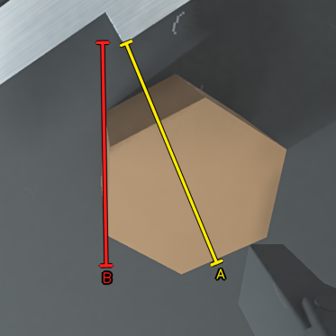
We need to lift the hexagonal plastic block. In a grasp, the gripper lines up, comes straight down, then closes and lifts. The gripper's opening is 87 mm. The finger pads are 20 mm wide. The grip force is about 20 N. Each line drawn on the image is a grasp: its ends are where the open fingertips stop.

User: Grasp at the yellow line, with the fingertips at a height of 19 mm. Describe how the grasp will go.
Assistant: It's held firmly, and lifts cleanly.
